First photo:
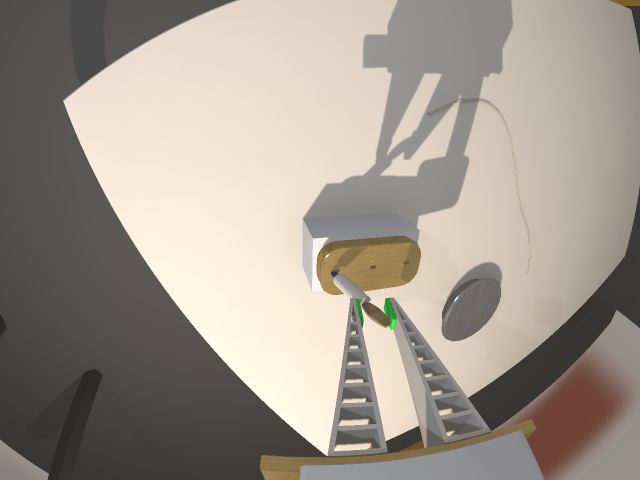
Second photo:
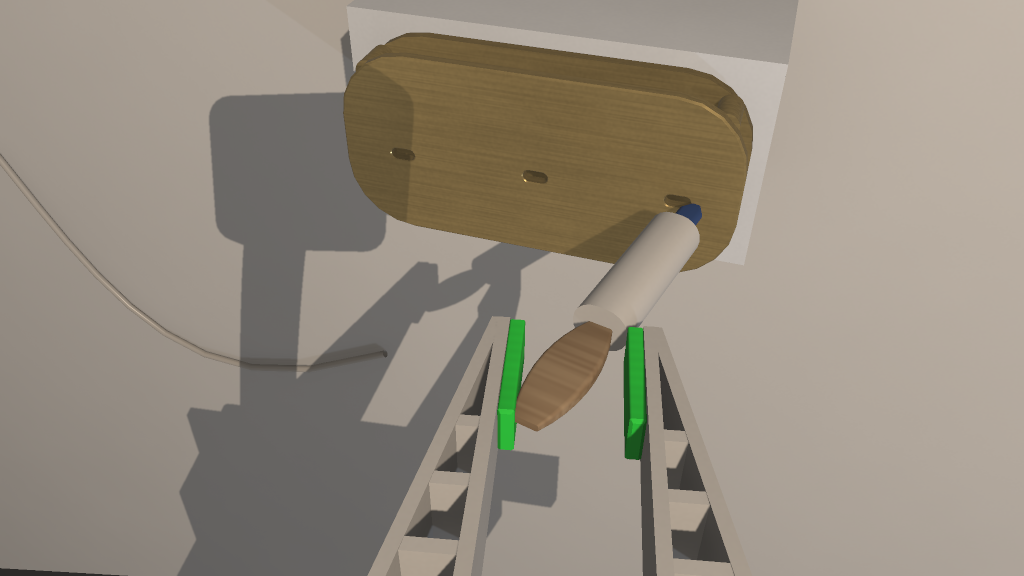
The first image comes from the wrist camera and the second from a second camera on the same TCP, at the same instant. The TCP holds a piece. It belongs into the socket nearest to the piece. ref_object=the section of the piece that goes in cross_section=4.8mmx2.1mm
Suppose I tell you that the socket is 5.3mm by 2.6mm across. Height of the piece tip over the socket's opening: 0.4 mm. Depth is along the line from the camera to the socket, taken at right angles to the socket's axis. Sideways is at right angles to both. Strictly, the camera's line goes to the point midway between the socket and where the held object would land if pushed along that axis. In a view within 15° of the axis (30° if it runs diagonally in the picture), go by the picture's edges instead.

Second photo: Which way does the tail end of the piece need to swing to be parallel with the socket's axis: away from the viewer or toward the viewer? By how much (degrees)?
toward, 1.6 deg
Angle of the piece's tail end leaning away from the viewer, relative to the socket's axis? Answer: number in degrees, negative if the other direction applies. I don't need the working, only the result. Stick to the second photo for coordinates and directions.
+1.6
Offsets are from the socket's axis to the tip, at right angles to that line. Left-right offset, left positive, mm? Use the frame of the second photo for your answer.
-3.7 mm
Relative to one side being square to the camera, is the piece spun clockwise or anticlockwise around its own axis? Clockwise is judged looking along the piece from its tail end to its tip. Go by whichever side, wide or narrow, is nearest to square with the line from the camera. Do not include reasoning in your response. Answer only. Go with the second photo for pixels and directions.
anticlockwise
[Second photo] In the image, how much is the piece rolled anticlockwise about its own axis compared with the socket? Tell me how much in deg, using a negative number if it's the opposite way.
0.0
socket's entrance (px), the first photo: (336, 271)
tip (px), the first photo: (332, 272)
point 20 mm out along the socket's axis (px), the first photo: (345, 286)
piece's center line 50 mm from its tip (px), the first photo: (371, 310)
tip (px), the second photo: (695, 206)
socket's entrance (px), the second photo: (677, 202)
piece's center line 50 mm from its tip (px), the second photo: (578, 355)
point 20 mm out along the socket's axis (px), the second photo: (659, 259)
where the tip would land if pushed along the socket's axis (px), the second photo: (696, 205)
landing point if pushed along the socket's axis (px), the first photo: (331, 271)
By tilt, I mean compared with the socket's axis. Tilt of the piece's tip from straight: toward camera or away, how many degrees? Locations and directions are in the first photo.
Toward, 6.0°
